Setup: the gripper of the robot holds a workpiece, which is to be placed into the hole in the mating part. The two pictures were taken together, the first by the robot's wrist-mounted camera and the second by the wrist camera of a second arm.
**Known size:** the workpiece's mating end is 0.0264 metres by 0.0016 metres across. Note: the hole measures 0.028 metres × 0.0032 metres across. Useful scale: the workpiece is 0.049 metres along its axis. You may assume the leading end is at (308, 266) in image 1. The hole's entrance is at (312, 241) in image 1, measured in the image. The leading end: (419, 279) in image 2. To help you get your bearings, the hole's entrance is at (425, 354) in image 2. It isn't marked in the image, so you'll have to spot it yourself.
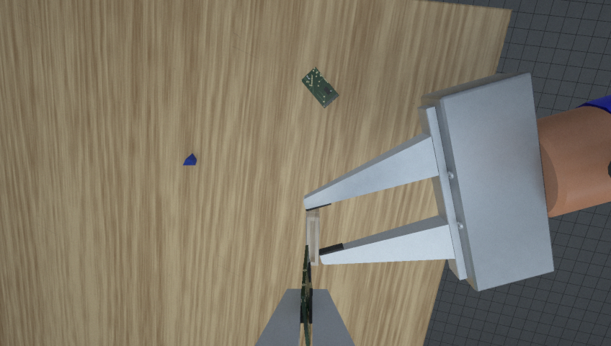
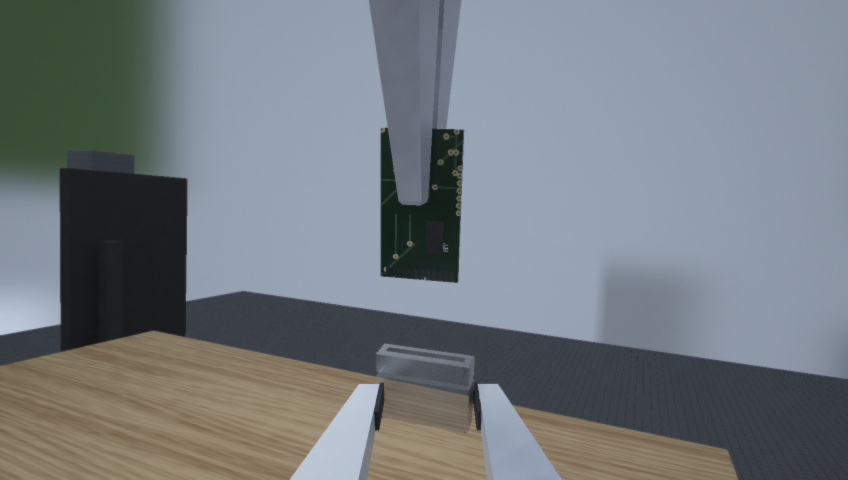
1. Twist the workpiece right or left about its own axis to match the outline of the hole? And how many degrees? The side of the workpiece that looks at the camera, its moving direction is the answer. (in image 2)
5° left
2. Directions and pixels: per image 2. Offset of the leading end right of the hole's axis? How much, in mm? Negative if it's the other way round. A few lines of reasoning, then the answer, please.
Leading end at (419, 279), hole at (425, 354)
Gap along the axis ≈ 26.3 mm
Pushed straight in, it lands at (418, 351)
Its miss has a component of 6.3 px left
Scale that way ≈ 2.89 px/mm
Offset = 6.3 / 2.89 = 2.2 mm
Final answer: -2.2
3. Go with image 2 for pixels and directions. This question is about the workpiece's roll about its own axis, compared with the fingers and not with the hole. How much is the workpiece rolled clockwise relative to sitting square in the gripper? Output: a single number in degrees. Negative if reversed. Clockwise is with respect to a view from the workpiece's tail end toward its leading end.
-5
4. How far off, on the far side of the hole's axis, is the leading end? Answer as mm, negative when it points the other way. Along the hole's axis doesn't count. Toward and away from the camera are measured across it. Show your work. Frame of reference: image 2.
Image 2: leading end at (419, 279), hole at (425, 354)
Image 1: leading end at (308, 266), hole at (312, 241)
Let g be the gap along the axis, d the offset away from image 2's camera, and s the offset to the right in image 2
s ≈ -2.2 mm
In image 2 it looks 24.7 mm out along the axis: 0.89 g + 0.45 d = 24.7
In image 1 it looks -1.8 mm across the axis (right is positive): -0.95 d - 0.31 s = -1.8
Solving: g = 26.4 mm, d = 2.6 mm
Final answer: +2.6
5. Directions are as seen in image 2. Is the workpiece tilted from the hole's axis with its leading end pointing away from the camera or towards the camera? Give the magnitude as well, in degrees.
0°
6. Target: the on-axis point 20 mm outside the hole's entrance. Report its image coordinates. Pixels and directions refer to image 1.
(312, 256)
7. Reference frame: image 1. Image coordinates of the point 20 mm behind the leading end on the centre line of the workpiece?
(307, 286)
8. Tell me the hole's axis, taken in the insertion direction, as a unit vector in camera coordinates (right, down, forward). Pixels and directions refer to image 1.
[0.00, -0.24, 0.97]
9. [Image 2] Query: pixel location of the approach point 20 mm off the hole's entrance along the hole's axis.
(425, 299)
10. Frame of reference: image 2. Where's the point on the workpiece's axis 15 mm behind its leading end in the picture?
(419, 235)
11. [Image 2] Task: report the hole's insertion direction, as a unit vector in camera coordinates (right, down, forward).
[-0.01, 0.97, 0.24]
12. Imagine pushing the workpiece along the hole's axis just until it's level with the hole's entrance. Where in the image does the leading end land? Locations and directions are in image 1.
(309, 246)
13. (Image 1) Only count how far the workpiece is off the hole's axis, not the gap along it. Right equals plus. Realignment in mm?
1.7 mm
